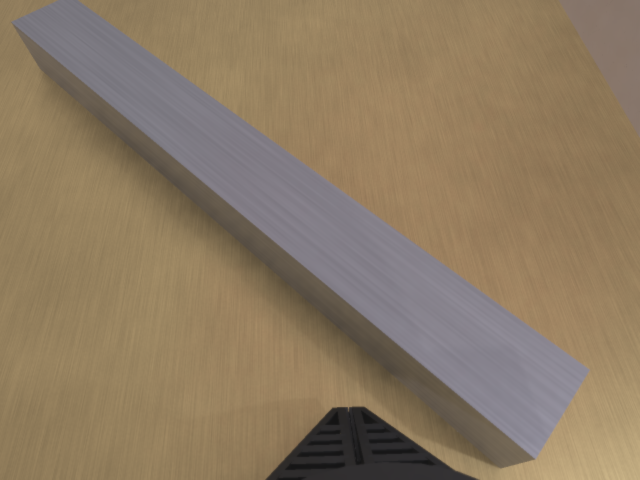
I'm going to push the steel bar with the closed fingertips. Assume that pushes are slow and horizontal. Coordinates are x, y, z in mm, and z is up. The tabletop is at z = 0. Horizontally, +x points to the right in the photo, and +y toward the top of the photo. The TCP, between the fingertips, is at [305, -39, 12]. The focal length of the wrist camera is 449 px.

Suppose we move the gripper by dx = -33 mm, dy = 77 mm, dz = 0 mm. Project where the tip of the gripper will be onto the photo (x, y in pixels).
[256, 202]

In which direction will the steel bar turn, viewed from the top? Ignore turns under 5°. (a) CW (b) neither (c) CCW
c
